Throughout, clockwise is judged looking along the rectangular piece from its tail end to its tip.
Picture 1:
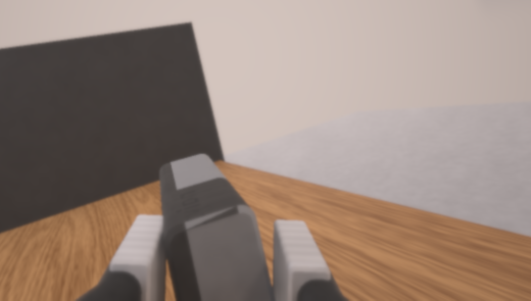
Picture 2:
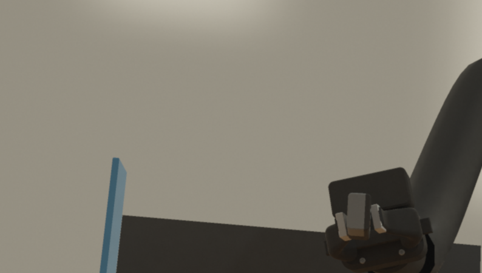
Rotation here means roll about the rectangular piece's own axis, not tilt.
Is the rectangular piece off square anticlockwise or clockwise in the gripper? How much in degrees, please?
Anticlockwise, 15°

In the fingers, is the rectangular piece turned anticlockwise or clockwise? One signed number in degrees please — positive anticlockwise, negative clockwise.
+15
